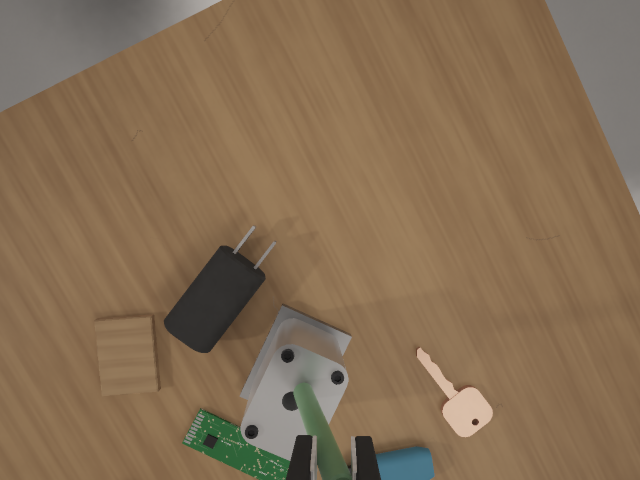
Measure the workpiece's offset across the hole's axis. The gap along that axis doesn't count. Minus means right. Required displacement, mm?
4.5 mm
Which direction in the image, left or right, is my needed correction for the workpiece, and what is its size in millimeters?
Left, 4.5 mm
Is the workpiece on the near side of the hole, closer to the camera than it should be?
Yes
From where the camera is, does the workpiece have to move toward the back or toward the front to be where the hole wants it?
back
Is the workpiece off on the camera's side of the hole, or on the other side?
the camera's side
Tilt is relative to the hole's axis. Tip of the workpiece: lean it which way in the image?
Right
